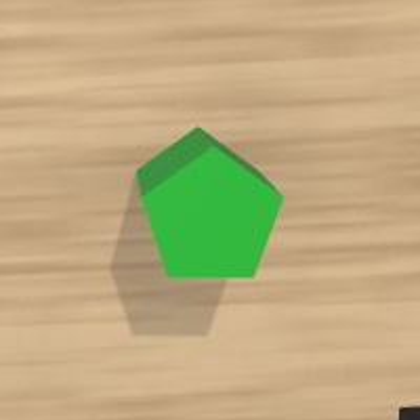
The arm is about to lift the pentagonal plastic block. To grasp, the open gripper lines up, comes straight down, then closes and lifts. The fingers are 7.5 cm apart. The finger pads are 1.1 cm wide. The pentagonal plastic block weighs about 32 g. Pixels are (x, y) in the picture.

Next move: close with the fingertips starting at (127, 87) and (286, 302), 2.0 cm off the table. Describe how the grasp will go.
It's held firmly, and lifts cleanly.
